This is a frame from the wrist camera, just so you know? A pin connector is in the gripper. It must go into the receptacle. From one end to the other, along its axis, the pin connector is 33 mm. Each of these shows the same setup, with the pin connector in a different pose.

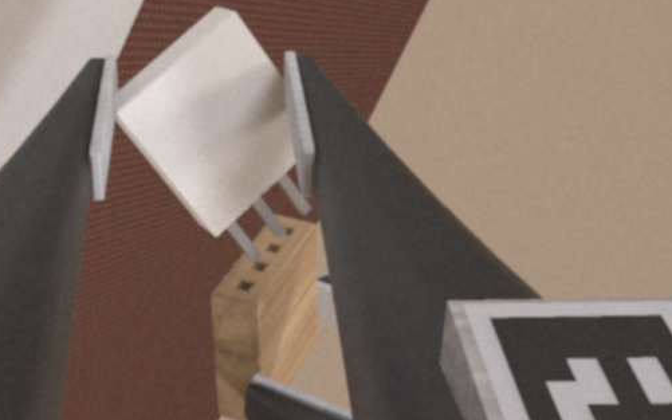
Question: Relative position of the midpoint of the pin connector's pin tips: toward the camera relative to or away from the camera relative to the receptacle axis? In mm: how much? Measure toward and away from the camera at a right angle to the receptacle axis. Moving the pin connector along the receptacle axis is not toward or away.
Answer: Toward, 1.6 mm
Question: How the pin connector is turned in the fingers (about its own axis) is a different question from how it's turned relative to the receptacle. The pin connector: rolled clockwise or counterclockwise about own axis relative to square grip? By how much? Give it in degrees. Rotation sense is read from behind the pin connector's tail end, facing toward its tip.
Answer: Counterclockwise, 27 degrees
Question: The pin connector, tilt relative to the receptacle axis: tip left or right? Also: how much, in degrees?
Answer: Right, 30 degrees
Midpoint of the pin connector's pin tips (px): (293, 222)

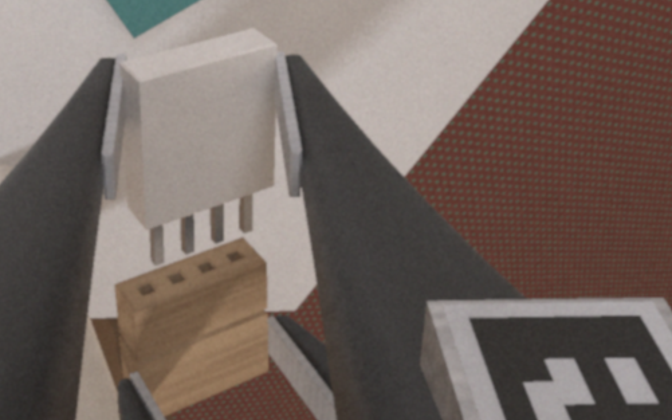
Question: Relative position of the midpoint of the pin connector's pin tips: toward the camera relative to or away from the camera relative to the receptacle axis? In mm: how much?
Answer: Toward, 0.7 mm
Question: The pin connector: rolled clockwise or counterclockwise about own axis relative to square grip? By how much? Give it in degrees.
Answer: Counterclockwise, 29 degrees
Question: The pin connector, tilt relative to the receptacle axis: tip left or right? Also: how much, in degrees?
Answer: Left, 2 degrees
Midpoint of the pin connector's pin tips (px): (202, 245)
